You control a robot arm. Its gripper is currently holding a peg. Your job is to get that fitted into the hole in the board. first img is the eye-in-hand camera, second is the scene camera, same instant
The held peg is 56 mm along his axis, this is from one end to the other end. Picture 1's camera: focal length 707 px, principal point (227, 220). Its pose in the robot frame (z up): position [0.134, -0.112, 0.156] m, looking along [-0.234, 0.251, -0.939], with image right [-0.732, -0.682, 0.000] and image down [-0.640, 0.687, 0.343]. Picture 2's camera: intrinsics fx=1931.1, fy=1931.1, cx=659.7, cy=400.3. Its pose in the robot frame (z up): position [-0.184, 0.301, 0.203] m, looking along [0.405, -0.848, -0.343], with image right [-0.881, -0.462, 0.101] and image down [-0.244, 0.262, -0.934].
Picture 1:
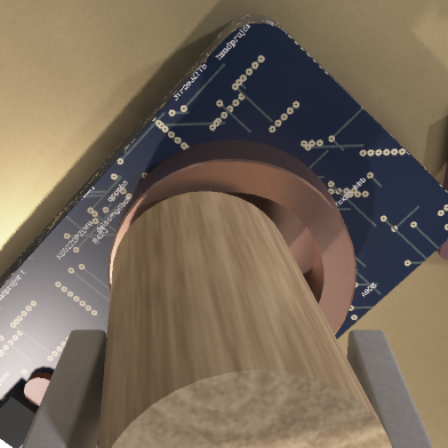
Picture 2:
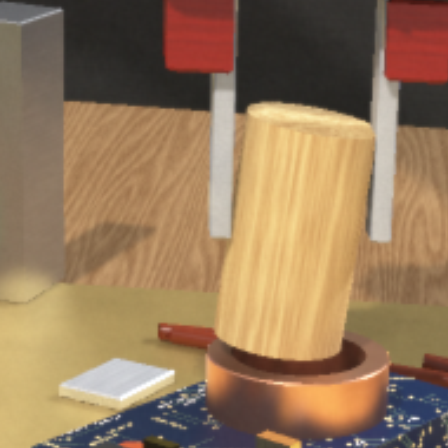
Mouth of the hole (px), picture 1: (232, 279)
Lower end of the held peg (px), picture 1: (202, 276)
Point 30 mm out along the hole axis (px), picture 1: (233, 368)
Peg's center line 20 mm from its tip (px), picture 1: (213, 331)
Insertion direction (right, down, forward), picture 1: [0.00, -0.34, 0.94]
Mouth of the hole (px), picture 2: (299, 352)
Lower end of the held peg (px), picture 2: (277, 337)
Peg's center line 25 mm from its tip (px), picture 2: (293, 243)
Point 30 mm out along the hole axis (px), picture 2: (303, 238)
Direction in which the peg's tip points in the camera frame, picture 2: [-0.21, 0.93, 0.31]
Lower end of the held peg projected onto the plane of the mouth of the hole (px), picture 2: (277, 349)
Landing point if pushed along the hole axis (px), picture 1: (202, 269)

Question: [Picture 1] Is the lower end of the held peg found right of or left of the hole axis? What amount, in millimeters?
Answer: 5 mm left

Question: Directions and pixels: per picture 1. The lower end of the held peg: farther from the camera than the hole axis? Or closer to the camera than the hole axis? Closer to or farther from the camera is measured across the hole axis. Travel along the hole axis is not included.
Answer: Closer

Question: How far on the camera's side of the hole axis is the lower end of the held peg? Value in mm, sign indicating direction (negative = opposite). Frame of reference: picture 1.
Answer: 2

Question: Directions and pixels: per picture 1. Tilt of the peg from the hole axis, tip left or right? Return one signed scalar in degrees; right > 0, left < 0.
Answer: -7

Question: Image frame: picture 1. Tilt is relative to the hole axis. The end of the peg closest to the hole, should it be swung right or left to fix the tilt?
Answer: It should be swung right.

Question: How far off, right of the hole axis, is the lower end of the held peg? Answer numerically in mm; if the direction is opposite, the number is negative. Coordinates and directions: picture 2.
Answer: -5
